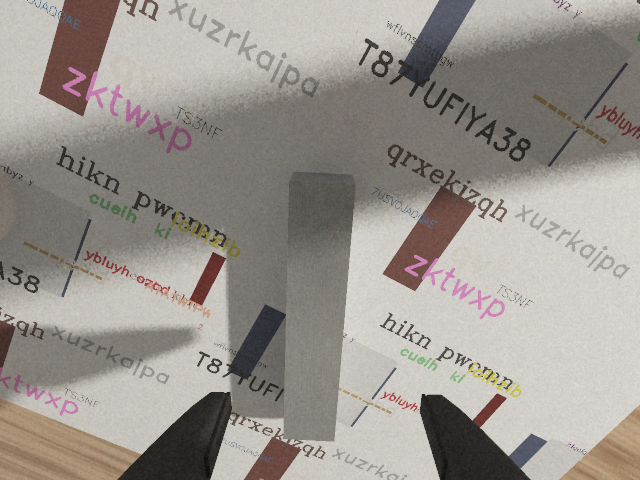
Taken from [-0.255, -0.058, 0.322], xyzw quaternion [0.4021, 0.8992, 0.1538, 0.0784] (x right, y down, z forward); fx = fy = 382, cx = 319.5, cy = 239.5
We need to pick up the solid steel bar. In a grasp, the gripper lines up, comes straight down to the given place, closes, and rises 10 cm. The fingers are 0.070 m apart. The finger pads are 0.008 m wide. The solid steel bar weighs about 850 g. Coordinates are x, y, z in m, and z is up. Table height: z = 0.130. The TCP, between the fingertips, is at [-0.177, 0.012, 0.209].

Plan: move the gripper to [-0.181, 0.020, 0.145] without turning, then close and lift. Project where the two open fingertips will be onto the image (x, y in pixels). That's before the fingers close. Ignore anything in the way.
[278, 316] and [410, 317]

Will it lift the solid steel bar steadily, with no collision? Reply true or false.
true

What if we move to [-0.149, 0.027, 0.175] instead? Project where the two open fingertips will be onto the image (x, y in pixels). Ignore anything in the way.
[239, 399] and [384, 401]

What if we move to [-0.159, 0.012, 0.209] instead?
[203, 427] and [386, 430]
